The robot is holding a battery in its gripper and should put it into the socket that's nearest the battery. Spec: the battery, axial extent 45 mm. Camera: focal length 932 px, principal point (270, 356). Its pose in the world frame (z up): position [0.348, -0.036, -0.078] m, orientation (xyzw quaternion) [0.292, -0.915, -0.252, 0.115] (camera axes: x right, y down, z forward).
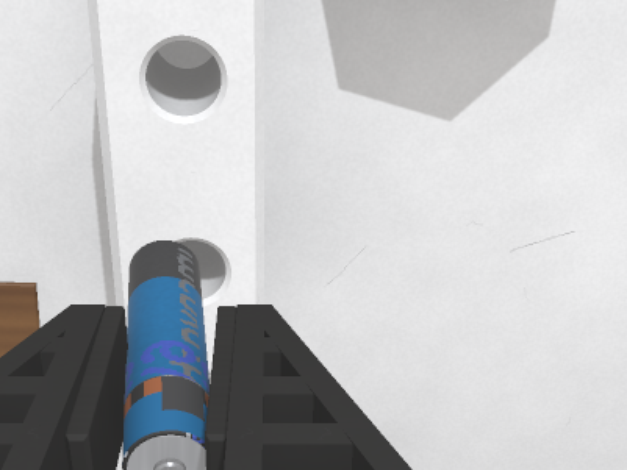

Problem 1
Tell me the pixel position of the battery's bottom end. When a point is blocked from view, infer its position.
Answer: (164, 269)
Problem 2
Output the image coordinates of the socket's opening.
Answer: (192, 273)
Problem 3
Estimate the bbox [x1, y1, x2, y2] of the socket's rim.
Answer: [158, 242, 225, 303]
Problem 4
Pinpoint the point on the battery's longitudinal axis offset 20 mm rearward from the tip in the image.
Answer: (166, 346)
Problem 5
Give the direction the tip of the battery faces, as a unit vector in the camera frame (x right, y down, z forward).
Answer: [-0.11, -0.58, 0.81]
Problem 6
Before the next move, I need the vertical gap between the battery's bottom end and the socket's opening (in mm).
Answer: 18
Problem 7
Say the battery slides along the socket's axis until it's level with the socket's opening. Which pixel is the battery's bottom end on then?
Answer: (168, 222)
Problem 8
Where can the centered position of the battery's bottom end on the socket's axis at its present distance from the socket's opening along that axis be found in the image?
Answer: (191, 324)
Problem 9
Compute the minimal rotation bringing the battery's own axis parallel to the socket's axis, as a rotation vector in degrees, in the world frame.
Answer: [1, 4, 0]
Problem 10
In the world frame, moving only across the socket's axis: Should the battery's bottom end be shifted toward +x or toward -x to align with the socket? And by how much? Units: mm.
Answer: 9 mm -x
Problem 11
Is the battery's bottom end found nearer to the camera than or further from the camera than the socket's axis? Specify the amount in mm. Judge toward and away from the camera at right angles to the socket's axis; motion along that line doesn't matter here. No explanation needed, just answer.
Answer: 9 mm nearer
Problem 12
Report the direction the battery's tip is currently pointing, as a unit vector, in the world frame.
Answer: [0.07, -0.02, -1.00]
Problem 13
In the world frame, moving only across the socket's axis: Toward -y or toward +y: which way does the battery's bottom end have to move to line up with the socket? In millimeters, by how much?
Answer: 6 mm +y
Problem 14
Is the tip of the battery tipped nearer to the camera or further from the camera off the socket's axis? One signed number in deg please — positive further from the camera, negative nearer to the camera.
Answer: -3
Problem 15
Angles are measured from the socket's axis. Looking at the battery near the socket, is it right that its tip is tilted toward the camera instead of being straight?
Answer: Yes
